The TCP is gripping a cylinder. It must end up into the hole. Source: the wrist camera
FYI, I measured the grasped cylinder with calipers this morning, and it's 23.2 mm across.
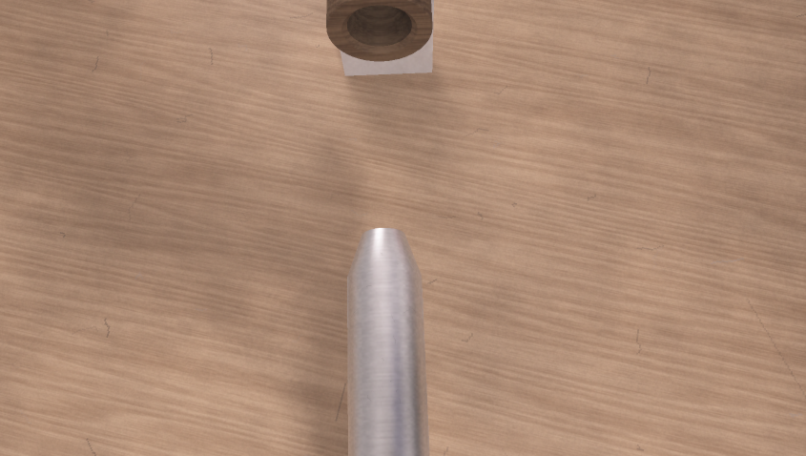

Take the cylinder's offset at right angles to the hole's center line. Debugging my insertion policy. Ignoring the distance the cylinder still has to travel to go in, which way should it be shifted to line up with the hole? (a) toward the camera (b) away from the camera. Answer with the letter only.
b
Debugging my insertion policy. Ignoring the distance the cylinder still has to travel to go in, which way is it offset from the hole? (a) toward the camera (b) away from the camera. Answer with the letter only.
a
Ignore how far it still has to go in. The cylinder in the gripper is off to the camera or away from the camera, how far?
To the camera, 1.6 mm.
